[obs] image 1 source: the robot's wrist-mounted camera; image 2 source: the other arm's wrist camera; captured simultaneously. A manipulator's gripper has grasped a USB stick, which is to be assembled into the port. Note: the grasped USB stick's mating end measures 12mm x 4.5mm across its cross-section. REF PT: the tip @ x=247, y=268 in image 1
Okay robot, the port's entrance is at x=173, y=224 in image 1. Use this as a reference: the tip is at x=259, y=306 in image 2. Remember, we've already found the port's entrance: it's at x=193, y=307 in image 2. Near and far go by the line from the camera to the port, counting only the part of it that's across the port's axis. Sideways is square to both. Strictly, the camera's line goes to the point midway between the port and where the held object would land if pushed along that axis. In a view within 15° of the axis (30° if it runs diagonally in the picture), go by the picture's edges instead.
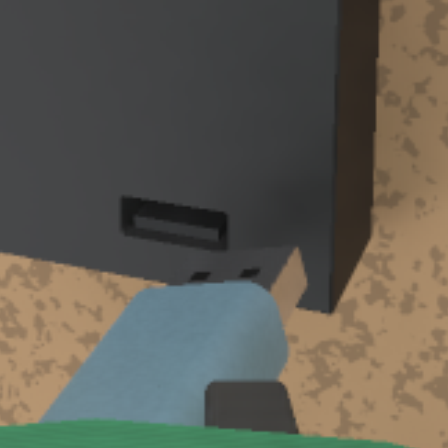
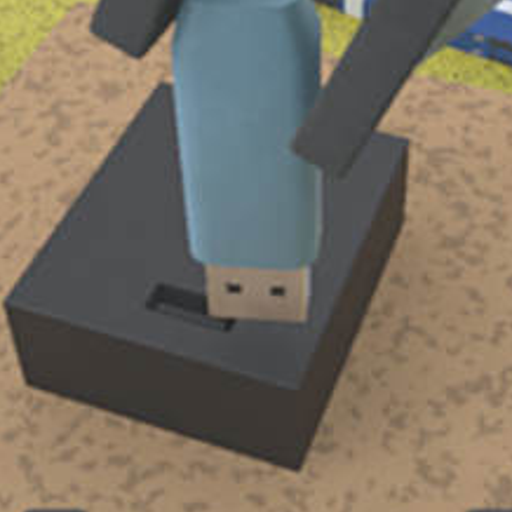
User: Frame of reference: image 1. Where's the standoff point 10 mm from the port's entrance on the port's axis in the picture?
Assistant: x=139, y=266

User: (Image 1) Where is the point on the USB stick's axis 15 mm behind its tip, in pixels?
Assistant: x=199, y=343

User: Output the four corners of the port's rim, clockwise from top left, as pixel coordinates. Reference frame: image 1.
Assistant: x=119, y=195, x=228, y=212, x=228, y=253, x=120, y=235

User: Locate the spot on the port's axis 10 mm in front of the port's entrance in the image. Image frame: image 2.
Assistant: x=187, y=255

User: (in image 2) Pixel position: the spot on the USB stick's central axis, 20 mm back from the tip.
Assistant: x=253, y=192

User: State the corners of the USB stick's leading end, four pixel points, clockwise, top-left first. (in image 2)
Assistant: x=214, y=289, x=308, y=295, x=305, y=323, x=209, y=317

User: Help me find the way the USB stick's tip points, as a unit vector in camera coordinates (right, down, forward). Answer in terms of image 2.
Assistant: [0.02, 0.73, 0.68]

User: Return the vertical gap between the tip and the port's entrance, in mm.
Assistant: 5.1 mm

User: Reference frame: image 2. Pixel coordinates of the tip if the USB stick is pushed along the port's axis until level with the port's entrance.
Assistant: x=260, y=332

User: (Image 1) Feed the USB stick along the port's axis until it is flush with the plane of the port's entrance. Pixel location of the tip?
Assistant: x=262, y=246

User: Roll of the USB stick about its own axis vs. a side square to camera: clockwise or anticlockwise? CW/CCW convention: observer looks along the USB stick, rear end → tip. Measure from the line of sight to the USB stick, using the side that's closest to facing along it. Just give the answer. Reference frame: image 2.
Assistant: clockwise

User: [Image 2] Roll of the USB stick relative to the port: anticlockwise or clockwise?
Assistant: anticlockwise

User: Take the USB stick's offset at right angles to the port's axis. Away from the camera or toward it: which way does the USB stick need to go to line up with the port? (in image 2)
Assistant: away

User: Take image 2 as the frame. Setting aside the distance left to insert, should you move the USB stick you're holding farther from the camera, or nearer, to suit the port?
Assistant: Farther

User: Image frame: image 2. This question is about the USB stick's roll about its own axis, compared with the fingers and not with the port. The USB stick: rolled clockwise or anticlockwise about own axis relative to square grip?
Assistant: anticlockwise

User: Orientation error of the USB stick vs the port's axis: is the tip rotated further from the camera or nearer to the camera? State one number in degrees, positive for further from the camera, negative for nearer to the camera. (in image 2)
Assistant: 0.0
